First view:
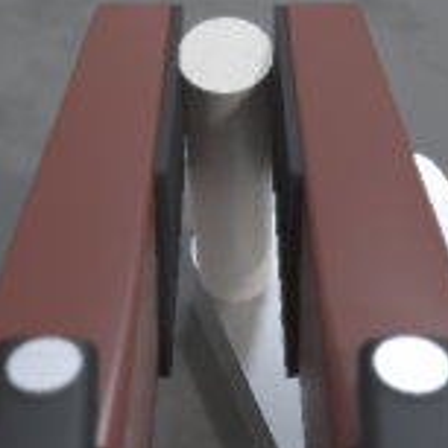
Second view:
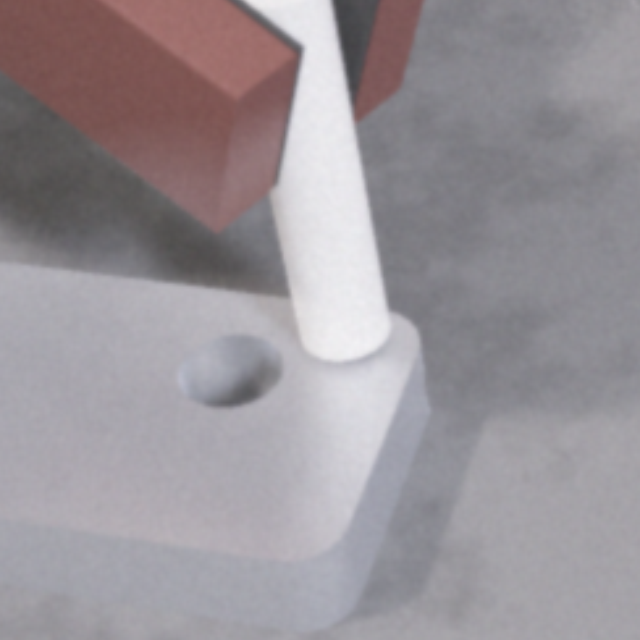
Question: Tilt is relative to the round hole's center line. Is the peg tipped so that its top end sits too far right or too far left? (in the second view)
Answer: left

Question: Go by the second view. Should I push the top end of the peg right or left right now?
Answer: Right

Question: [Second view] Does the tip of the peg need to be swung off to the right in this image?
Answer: No.

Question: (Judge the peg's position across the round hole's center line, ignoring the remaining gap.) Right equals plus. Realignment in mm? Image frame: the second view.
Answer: -14.0 mm

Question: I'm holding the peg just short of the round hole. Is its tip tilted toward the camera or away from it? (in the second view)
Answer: Toward the camera.

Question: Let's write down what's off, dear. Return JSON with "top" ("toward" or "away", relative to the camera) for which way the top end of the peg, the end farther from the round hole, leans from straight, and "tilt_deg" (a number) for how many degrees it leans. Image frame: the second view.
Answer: {"top": "away", "tilt_deg": 4.3}

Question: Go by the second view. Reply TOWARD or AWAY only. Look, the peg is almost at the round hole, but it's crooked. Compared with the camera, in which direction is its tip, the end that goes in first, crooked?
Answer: TOWARD

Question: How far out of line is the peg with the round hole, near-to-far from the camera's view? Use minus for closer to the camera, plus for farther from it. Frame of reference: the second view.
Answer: +2.4 mm

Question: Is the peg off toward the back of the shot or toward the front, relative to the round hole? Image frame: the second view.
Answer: Toward the back
